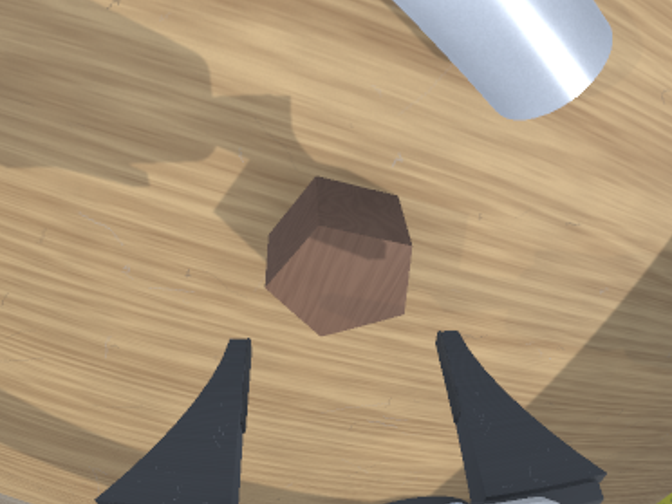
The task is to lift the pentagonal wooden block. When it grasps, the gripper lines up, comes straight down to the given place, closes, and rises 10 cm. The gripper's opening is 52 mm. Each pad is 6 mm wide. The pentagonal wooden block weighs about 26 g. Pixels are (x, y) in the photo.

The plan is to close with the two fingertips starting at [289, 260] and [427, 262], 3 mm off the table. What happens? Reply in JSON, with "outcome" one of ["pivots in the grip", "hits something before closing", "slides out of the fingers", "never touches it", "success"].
{"outcome": "hits something before closing"}
